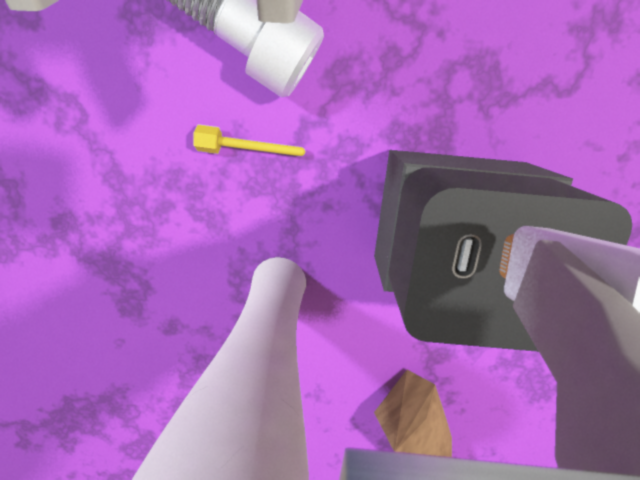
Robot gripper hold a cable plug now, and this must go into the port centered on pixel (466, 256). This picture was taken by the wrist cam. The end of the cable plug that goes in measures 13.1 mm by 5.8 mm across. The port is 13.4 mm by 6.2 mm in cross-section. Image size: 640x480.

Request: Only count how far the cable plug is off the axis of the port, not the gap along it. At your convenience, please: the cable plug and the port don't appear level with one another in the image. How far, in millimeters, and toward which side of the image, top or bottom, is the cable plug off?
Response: Toward the top, 4 mm

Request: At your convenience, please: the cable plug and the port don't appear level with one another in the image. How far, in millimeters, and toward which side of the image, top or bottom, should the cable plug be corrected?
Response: Toward the bottom, 4 mm

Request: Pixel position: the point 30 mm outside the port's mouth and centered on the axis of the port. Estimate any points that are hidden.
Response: (506, 304)

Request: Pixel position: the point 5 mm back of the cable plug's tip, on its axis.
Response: (520, 259)

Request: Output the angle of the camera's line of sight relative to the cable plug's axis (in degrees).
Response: 28°

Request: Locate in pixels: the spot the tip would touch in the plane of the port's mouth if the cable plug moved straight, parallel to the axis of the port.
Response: (499, 245)

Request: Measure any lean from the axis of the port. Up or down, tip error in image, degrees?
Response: Down 11°

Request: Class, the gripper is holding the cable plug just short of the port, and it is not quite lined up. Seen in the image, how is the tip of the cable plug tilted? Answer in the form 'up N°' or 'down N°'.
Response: down 11°

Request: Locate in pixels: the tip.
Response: (511, 256)

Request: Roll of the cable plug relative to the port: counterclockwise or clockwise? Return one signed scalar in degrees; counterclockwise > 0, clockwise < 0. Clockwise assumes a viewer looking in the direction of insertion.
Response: -1

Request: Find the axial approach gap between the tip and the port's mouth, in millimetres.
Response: 9 mm
